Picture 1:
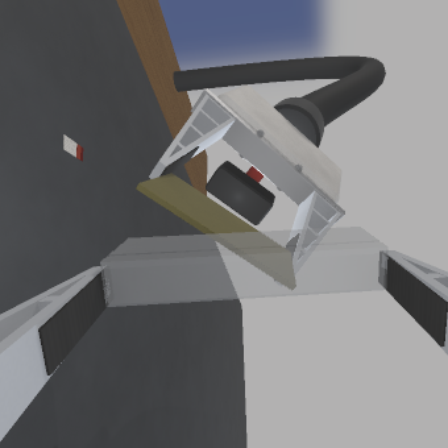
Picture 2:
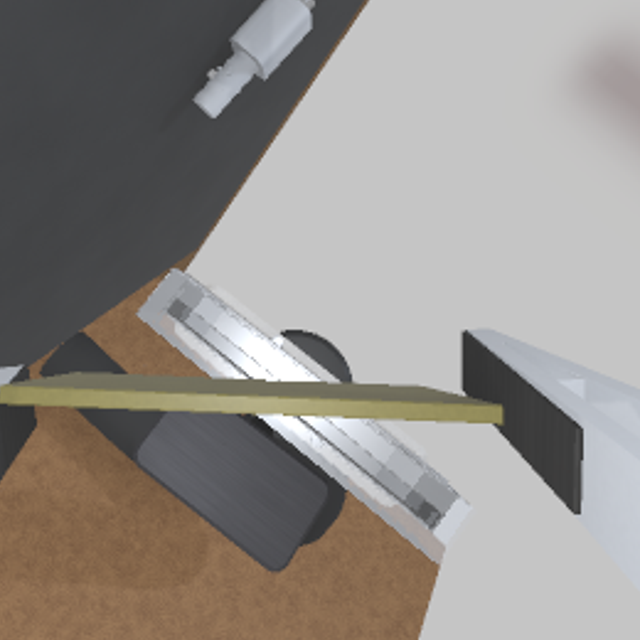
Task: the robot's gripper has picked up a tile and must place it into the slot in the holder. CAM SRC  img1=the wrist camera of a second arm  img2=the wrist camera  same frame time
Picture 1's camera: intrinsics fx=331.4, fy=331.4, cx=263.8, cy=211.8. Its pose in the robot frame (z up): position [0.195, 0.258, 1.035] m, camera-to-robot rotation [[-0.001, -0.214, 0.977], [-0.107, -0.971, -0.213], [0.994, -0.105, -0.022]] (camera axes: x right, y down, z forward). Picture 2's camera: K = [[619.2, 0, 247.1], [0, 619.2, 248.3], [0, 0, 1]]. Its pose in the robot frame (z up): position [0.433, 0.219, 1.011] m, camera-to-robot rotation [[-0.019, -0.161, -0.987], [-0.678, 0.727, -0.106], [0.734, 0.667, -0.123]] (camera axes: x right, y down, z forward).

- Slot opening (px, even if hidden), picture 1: [247, 250]
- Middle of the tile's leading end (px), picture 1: [218, 238]
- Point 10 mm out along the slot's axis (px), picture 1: [246, 241]
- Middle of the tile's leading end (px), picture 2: [249, 385]
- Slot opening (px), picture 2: [298, 407]
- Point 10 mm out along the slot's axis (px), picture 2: [298, 410]
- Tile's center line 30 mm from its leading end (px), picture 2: [250, 399]
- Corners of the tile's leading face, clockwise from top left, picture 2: [79, 372], [419, 385], [419, 398], [78, 384]
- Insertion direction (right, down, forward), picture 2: [0.07, 0.20, 0.98]
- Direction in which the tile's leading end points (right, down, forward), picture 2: [0.00, 0.15, 0.99]
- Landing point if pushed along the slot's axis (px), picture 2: [251, 384]
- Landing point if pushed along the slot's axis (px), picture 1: [216, 245]
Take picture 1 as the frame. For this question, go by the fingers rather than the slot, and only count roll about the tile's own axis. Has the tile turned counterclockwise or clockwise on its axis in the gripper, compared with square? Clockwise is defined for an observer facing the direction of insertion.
Clockwise
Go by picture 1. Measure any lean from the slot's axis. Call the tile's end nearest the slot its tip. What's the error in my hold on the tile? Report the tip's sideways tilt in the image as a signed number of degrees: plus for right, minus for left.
-5°
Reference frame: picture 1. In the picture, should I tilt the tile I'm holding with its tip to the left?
No
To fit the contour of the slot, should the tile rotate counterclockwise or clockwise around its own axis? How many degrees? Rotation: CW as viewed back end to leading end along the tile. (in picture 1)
Clockwise, 36 degrees
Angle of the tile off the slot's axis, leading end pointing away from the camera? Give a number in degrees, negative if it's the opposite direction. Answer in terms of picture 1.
1
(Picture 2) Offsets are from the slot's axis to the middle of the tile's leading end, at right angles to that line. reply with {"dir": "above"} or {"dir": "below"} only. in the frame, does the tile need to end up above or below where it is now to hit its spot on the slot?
{"dir": "below"}
